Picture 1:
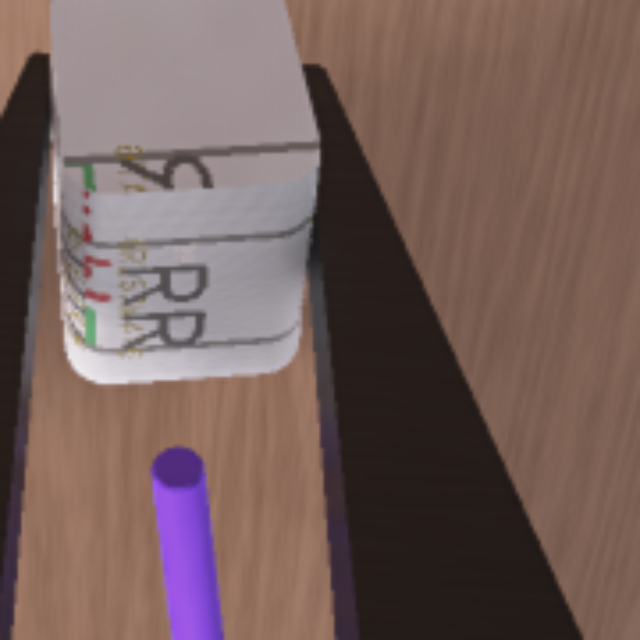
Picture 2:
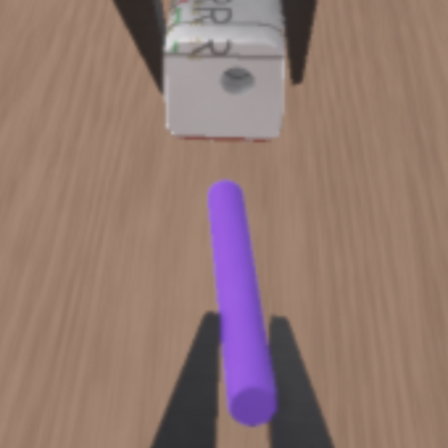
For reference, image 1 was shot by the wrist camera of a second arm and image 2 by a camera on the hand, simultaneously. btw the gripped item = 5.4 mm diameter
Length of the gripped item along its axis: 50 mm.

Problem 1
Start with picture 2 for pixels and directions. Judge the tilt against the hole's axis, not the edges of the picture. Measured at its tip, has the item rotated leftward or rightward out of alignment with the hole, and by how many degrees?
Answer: Leftward, 5°

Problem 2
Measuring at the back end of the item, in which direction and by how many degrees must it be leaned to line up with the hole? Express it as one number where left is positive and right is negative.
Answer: +5°

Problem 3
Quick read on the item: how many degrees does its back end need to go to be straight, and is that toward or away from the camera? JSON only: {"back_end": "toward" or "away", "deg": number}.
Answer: {"back_end": "away", "deg": 15}

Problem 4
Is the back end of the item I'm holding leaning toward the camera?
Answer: Yes.

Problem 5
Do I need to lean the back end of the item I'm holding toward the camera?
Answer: No.

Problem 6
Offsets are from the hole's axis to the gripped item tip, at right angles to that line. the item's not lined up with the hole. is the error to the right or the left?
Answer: to the left
